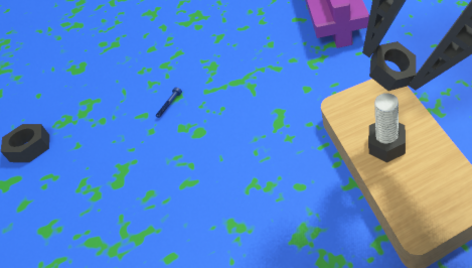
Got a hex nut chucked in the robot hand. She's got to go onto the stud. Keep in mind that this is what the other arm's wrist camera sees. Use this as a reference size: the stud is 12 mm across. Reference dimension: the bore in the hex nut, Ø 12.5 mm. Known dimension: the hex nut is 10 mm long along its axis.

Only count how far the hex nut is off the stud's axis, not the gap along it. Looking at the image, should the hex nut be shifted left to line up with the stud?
Yes
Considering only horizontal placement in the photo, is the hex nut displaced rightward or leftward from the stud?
It's displaced rightward.
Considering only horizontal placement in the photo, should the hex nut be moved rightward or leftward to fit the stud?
It should be moved leftward.
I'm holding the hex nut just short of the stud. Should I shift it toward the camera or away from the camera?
I should shift it toward the camera.
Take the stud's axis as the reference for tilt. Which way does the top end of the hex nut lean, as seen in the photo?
Right
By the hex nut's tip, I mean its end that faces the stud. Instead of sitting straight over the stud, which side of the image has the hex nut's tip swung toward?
Left
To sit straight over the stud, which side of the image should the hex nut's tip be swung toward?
Right
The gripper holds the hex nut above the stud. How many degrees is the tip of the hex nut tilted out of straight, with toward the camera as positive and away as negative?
-10°
